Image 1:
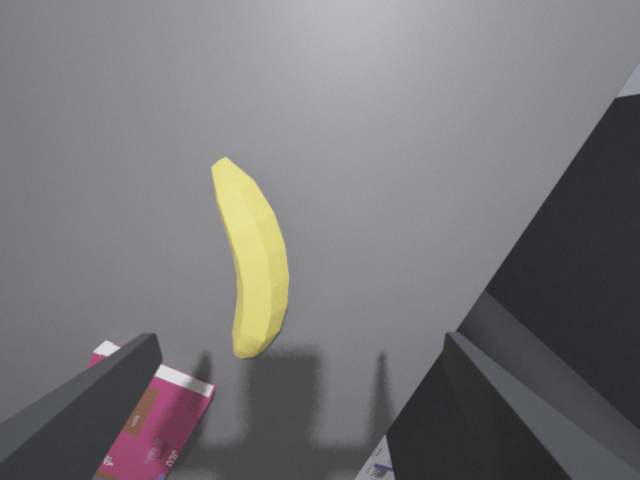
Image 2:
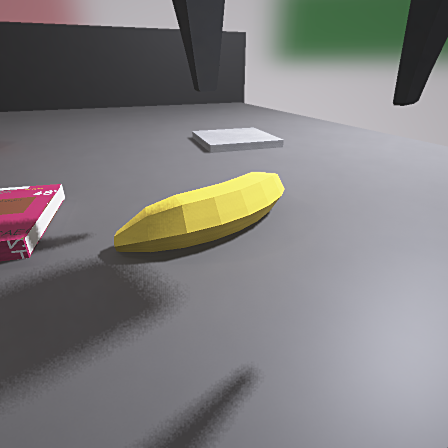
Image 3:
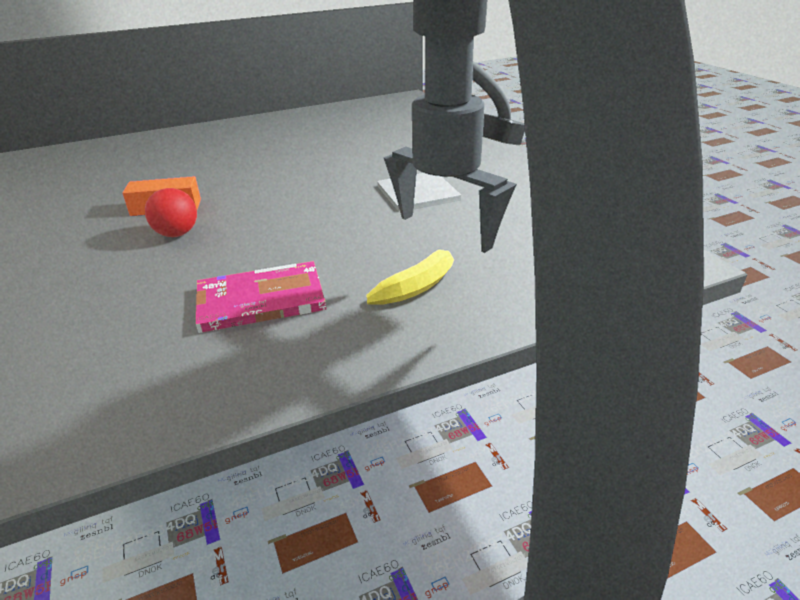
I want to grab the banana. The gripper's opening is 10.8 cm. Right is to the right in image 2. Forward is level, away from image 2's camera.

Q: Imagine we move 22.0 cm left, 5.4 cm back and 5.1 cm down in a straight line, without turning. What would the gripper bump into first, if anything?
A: Nothing
